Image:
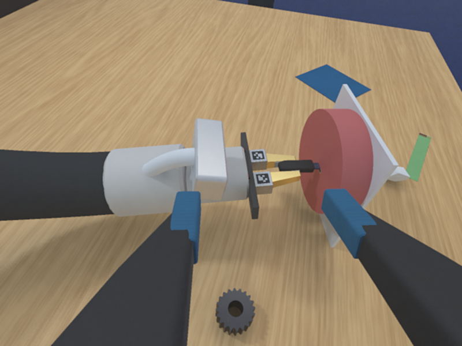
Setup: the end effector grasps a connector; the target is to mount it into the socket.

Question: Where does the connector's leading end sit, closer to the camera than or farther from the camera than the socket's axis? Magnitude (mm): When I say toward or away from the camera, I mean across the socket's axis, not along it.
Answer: Unclear from this view: probably between 5 mm closer and 5 mm farther. A closer look or another angle would help.
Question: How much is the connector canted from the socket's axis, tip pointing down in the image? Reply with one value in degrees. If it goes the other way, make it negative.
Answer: 0
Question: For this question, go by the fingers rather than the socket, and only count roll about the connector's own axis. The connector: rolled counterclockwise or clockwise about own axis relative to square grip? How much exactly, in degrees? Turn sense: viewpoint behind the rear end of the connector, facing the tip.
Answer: Hard to tell from this view: probably between 47° clockwise and 10° counterclockwise. I'd look again from closer, or from another side.
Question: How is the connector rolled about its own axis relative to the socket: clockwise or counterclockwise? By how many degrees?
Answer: Unclear from this view: probably between 20° clockwise and 37° counterclockwise. A closer look or another angle would help.
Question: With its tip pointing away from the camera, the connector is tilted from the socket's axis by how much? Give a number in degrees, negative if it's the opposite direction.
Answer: 0
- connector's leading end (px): (319, 165)
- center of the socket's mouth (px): (319, 169)
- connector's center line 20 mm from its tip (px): (299, 166)
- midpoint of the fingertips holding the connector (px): (297, 167)
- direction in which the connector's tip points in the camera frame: [0.99, -0.02, 0.11]
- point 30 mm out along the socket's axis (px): (290, 169)
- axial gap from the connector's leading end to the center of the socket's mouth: 0 mm
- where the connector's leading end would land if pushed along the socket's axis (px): (319, 165)
